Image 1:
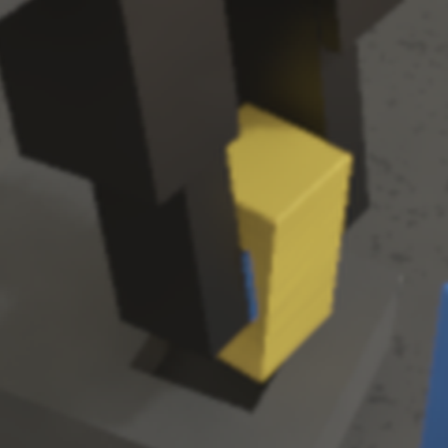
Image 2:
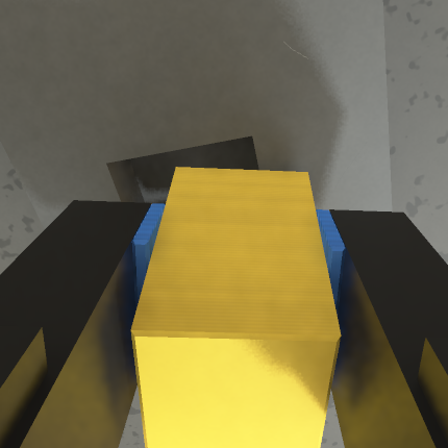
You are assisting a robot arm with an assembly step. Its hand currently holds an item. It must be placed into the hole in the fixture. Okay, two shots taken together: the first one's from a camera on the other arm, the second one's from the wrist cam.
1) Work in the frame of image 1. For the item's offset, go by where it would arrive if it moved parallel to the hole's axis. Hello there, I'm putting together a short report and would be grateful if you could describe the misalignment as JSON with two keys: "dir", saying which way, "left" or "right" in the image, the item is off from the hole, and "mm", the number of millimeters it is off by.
{"dir": "right", "mm": 5.8}

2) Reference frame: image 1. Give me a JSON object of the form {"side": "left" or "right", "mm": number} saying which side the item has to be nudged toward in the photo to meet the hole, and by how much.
{"side": "left", "mm": 5.8}

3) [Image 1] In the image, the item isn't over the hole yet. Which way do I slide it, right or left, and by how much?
Left, 5.8 mm

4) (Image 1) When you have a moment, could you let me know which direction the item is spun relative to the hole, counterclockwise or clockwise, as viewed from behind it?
Clockwise

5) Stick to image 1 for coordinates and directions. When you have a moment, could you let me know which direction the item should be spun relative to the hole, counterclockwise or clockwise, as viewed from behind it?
Counterclockwise

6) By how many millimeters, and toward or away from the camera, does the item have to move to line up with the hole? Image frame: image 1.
6.4 mm toward the camera.

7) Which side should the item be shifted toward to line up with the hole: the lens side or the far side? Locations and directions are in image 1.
the lens side
